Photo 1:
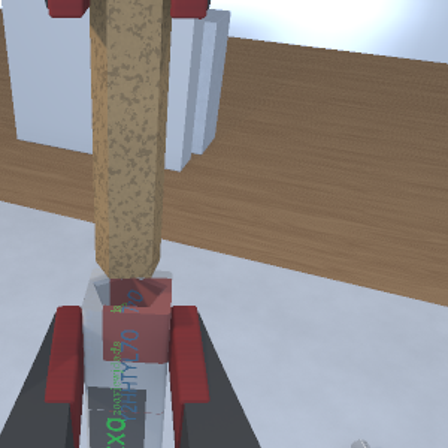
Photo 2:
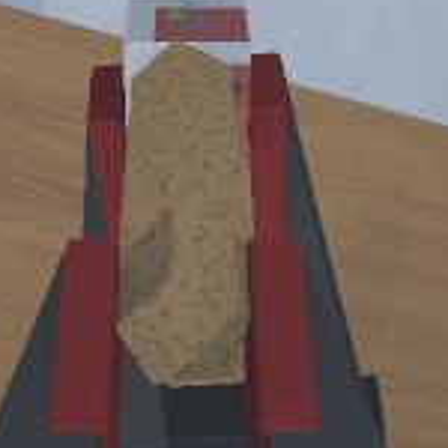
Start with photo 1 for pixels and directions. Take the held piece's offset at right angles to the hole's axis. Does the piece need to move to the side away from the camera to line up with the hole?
No

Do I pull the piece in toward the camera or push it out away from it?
Pull it in toward the camera, 6 mm.

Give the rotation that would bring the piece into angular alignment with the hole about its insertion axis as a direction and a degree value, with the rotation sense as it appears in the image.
clockwise 8 deg

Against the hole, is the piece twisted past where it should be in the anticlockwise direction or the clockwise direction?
anticlockwise
